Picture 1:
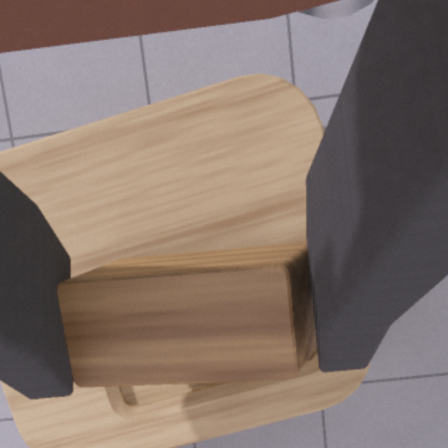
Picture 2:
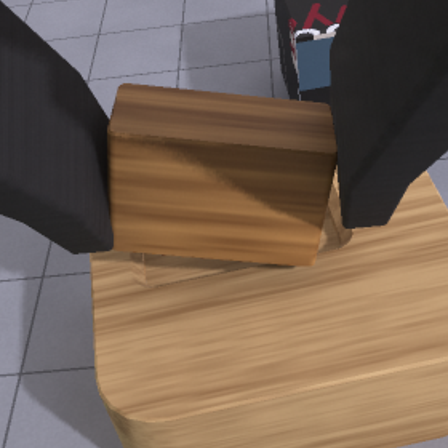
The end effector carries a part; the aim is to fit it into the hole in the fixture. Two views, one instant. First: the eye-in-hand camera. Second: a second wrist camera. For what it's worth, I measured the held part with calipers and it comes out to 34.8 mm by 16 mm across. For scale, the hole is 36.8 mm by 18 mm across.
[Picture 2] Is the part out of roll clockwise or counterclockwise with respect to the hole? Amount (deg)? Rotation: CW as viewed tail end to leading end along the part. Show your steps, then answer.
Across its leading end, its midline runs from [114, 222] to [312, 239]
Matched to the hole, that would run from [113, 233] to [309, 229]
So it's rolled about 10° clockwise
Final answer: 10 deg clockwise

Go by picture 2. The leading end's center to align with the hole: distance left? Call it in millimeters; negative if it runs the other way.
-4.0

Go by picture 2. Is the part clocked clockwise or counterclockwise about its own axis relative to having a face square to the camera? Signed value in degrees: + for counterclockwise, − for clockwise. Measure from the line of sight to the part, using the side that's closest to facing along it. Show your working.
Across its leading end, its midline runs from [114, 222] to [312, 239]
Square to the camera, that would run from [114, 220] to [312, 241]
So it's rolled about 2° counterclockwise
Final answer: 2

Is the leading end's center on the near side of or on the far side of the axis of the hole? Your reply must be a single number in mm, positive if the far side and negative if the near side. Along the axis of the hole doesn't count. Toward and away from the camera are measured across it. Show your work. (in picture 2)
Leading end at [214, 231], hole at [236, 228]
Gap along the axis ≈ 6.1 mm
Pushed straight in, it lands at [219, 256]
Its miss has a component of 24.3 px to the near side
Scale that way ≈ 3.68 px/mm
Offset = 24.3 / 3.68 = 6.6 mm
Final answer: -6.6

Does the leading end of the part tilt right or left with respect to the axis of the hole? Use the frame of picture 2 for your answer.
Left

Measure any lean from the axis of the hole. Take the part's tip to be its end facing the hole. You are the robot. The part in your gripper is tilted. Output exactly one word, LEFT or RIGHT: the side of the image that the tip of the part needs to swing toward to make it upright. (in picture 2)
RIGHT

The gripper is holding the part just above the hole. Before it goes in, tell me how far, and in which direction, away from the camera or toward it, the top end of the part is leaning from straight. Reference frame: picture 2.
3 degrees, away from the camera
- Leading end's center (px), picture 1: [217, 299]
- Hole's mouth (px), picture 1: [207, 338]
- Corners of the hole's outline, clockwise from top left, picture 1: [93, 316], [295, 258], [321, 359], [123, 412]
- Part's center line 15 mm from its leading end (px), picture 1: [189, 319]
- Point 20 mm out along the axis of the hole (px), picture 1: [196, 356]
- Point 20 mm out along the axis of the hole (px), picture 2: [220, 139]
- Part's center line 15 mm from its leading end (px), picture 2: [221, 157]
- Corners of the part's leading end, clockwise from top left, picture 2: [119, 195], [309, 212], [315, 268], [108, 251]
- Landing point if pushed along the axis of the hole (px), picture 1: [220, 295]

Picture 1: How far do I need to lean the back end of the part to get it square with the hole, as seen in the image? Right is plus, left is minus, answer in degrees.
13°

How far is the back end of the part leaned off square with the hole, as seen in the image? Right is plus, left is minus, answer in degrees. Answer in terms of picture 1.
-13°

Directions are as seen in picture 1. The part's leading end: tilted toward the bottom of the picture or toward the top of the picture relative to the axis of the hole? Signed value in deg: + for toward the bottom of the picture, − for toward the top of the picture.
-6

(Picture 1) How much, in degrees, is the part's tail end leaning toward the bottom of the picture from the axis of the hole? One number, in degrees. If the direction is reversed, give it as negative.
6
